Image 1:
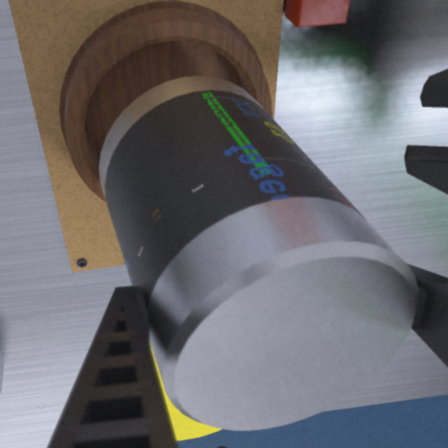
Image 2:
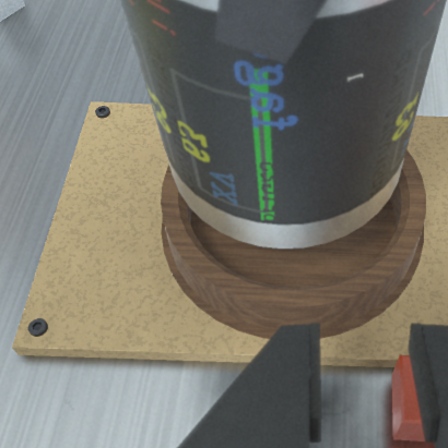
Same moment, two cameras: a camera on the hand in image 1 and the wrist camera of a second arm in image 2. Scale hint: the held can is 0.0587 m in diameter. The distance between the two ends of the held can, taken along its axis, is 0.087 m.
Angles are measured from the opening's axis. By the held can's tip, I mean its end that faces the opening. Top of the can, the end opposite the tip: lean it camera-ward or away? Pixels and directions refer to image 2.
Away
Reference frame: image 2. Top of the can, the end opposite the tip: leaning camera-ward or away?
Camera-ward
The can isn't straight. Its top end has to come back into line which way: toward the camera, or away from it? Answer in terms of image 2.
away
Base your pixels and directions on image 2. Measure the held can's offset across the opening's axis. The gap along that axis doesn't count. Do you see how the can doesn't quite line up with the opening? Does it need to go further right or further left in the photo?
It needs to go further right.
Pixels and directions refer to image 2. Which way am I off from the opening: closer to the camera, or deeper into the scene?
Closer to the camera.
